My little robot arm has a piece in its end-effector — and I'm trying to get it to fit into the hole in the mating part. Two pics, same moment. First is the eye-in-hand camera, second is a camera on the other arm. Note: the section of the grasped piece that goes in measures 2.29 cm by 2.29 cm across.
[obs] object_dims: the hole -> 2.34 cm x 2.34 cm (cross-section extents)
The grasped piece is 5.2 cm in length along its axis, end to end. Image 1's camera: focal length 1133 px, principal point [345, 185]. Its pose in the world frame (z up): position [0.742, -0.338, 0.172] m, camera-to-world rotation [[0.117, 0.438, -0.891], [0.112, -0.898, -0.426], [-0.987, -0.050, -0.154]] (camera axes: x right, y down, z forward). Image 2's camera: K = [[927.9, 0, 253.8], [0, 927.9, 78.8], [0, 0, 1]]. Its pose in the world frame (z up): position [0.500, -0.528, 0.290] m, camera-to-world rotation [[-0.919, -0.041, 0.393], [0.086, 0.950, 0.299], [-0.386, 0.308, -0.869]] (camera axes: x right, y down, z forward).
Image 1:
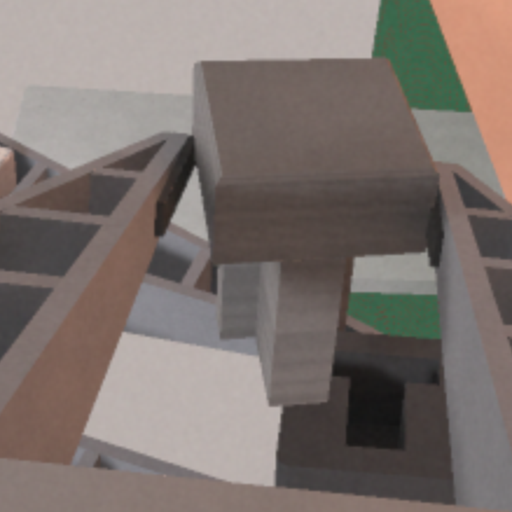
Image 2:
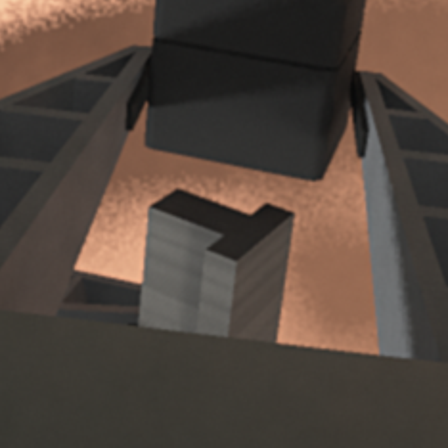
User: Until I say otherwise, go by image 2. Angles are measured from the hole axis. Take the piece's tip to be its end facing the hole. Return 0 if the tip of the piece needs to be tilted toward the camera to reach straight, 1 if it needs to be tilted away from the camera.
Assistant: 1

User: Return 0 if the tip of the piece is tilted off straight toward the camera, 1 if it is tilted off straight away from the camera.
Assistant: 0

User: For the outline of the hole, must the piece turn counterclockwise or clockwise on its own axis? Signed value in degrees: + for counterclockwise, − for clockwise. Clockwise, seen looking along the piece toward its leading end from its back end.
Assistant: -14

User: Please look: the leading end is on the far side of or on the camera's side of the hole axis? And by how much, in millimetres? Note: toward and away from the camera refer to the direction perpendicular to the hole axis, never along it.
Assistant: 16.0 mm to the camera's side
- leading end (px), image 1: [287, 355]
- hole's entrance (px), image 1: [377, 399]
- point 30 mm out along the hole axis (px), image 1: [392, 276]
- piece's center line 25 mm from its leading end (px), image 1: [297, 248]
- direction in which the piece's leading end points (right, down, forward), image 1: [-0.10, 0.80, 0.60]
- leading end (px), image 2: [214, 215]
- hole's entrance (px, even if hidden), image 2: [251, 133]
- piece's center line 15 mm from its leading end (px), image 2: [206, 284]
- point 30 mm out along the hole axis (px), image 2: [236, 265]
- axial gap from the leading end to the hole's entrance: 11.0 mm
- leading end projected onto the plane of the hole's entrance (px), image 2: [219, 162]
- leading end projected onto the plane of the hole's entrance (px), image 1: [285, 398]
